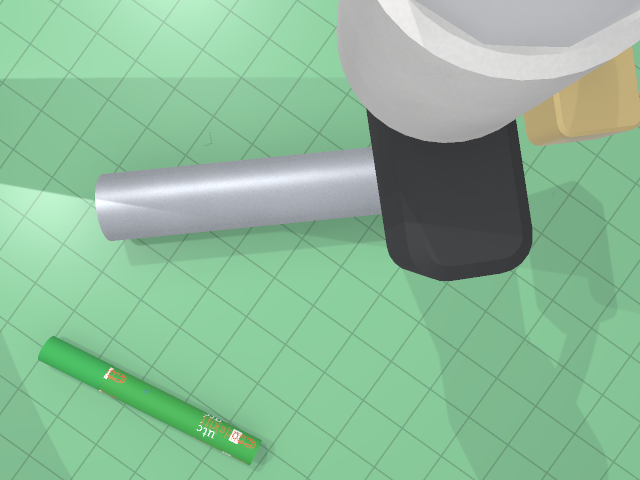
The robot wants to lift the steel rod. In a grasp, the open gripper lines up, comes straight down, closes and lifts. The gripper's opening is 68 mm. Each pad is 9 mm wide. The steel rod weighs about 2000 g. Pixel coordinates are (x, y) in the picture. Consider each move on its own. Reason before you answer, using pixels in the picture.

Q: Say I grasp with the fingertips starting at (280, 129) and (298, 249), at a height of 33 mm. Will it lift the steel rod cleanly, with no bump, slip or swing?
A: Way in: clear.
The fingers overlap it by 6 mm from their tips.
They meet a corner or a slope.
That's too steep for friction to hold.
Answer: No.

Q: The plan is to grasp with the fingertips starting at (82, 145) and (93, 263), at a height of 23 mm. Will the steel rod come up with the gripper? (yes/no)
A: Way in: clear.
Between the pads: nothing. They close 5 mm to the side of it.
Answer: no
